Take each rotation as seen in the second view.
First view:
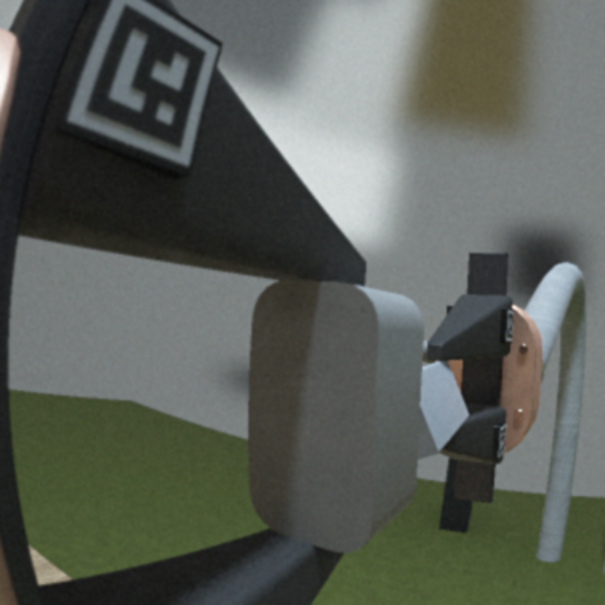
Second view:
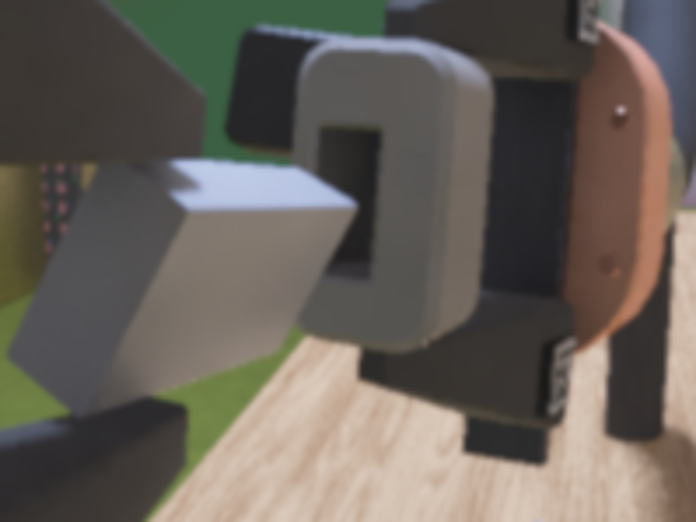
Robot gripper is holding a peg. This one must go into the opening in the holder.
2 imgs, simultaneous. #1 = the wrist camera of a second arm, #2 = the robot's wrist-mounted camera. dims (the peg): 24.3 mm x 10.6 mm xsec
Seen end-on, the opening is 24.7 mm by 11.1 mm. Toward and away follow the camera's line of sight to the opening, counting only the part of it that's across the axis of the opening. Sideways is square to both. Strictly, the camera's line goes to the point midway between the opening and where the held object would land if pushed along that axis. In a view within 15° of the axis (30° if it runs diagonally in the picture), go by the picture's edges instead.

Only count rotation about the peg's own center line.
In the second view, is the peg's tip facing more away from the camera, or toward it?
away
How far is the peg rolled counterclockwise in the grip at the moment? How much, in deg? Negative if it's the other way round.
-24.5
